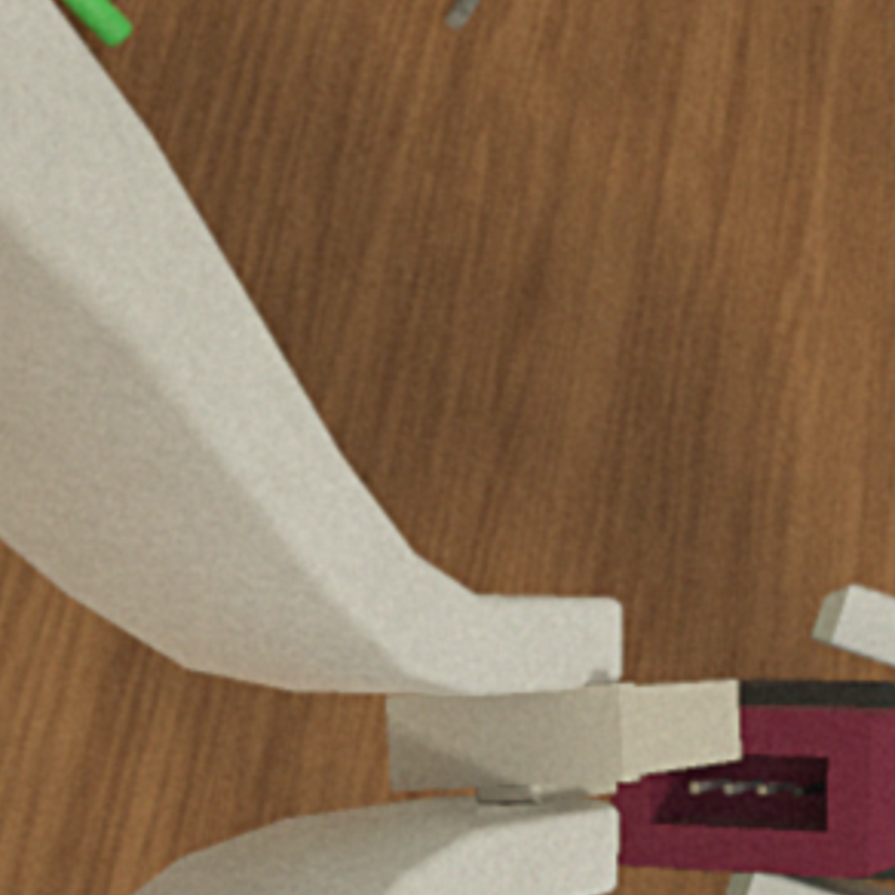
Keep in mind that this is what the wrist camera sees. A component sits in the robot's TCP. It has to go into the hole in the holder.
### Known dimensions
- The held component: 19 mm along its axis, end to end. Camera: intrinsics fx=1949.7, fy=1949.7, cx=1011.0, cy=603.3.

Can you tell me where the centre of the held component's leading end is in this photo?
(644, 724)
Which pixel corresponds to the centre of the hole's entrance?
(737, 790)
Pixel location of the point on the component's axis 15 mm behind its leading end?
(535, 735)
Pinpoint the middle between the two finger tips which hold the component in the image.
(541, 740)
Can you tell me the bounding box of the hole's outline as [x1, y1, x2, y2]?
[649, 750, 828, 832]
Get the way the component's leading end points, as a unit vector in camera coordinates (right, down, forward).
[0.29, 0.01, 0.96]
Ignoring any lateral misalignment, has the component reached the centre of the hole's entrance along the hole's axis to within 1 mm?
no
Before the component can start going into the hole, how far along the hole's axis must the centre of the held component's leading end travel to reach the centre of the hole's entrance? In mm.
16 mm
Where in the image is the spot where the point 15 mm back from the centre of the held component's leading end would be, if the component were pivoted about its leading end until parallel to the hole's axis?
(535, 735)
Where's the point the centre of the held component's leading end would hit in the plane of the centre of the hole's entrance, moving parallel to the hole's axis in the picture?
(737, 714)
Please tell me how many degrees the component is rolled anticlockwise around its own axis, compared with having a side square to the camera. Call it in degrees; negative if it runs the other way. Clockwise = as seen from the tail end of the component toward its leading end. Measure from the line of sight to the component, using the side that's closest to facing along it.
-2.8
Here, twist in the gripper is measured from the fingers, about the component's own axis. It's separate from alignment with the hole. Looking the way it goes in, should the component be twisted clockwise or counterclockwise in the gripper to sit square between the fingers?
It should be twisted clockwise in the gripper.
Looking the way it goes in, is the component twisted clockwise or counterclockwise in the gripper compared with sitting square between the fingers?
It's twisted counterclockwise in the gripper.
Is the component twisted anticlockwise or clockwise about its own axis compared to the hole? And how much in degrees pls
anticlockwise, 4.1°
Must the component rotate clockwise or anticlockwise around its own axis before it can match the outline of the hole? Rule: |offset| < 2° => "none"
clockwise
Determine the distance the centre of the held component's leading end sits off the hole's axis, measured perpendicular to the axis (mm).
6 mm
